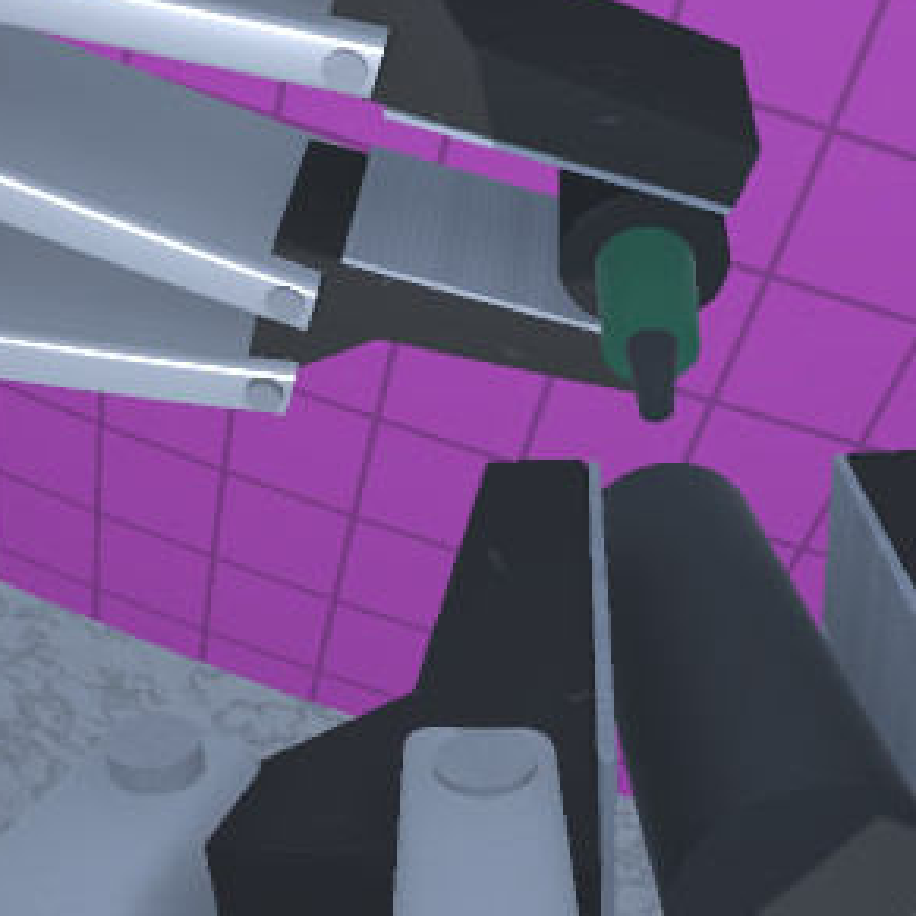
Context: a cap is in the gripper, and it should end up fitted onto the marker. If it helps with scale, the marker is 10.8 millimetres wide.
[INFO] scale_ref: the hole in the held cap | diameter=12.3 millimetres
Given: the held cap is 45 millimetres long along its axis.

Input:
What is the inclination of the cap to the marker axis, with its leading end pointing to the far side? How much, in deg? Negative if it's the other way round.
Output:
23

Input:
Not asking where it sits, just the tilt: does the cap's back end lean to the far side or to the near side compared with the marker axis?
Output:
near side

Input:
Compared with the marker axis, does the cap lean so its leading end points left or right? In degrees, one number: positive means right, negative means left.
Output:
-8

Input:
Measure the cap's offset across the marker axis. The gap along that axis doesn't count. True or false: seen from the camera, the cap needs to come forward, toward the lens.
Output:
True

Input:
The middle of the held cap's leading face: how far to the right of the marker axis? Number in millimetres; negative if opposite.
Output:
-0.1
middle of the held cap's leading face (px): [665, 543]
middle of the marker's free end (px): [656, 410]
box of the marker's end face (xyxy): [639, 398, 673, 422]
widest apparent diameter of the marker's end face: 34 px
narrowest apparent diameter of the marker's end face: 24 px
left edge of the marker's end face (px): [639, 412]
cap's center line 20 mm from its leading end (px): [713, 663]
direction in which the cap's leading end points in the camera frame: [-0.10, -0.16, 0.98]
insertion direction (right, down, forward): [0.00, -0.55, 0.83]
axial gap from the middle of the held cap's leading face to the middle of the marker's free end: 14.9 mm
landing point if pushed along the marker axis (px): [656, 422]
